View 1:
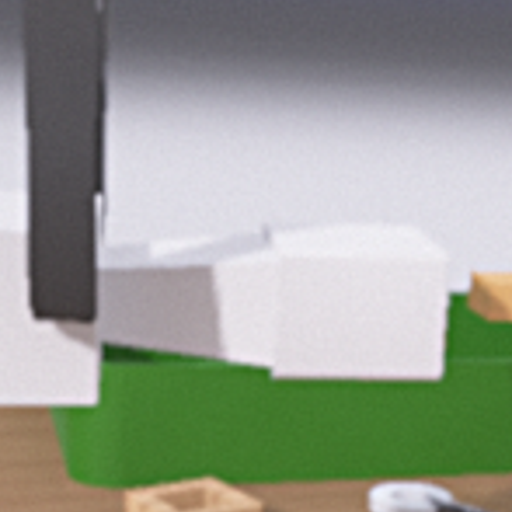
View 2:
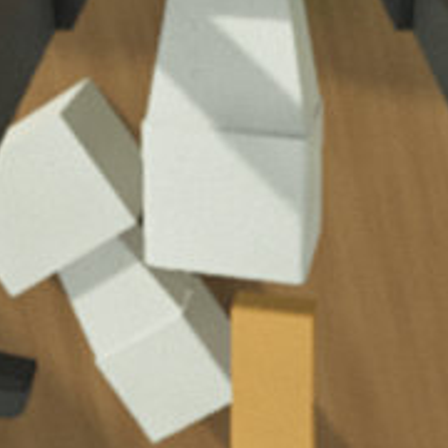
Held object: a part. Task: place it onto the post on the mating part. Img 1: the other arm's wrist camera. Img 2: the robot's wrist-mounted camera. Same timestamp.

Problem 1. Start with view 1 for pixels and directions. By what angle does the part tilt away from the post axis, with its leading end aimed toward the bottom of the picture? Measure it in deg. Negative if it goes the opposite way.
0.1

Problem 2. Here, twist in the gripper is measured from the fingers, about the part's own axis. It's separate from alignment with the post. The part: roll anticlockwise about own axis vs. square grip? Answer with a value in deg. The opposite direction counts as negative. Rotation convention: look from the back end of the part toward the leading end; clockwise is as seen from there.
-12.8

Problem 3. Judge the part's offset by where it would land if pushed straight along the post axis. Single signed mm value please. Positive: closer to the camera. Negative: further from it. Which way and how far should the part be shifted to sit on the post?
-5.6

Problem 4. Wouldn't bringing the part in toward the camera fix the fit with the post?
No

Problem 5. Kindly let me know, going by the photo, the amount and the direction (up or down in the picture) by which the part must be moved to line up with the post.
Up, 0.8 mm

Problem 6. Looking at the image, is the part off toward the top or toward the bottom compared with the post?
It's off toward the bottom of the image.

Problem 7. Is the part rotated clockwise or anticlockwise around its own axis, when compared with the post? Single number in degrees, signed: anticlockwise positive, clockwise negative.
-2.9

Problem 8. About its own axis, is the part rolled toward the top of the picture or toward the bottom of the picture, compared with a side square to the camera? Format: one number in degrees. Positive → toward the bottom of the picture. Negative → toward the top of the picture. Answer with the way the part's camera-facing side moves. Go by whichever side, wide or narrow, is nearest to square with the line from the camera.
11.8
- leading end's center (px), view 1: (427, 299)
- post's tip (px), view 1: (479, 294)
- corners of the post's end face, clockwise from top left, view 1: (470, 270), (492, 282), (489, 320), (467, 306)
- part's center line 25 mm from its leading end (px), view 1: (235, 295)
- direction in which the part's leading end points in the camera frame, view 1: [0.98, 0.00, 0.18]
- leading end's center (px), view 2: (235, 246)
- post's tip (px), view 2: (274, 304)
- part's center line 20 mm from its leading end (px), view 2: (235, 114)
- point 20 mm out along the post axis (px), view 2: (274, 174)
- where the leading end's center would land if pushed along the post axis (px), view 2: (235, 301)
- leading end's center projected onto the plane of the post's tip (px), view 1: (490, 301)
